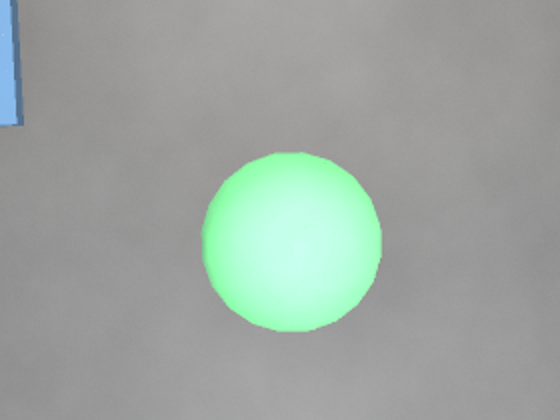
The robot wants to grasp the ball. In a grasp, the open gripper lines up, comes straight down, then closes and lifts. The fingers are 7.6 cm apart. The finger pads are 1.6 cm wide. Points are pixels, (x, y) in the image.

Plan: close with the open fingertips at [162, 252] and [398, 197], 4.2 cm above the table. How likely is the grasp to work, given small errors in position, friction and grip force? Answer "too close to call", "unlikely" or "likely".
too close to call
